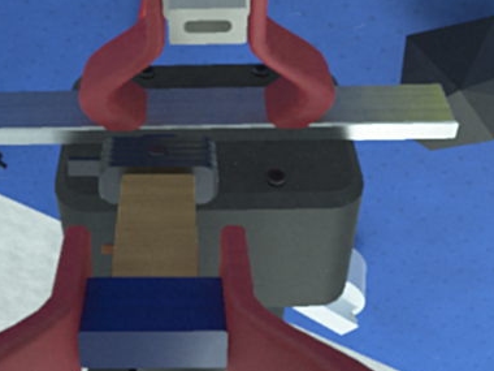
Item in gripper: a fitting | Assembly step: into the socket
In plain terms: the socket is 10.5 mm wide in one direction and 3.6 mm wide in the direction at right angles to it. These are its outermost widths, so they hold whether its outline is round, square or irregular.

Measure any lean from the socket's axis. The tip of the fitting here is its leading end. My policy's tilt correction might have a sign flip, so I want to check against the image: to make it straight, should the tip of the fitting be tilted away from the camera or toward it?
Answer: The tip should be tilted toward the camera.
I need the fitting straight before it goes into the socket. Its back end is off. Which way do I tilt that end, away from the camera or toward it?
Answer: Away from the camera.
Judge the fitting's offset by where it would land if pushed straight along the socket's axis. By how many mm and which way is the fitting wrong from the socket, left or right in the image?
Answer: 11.0 mm left
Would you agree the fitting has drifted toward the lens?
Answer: No
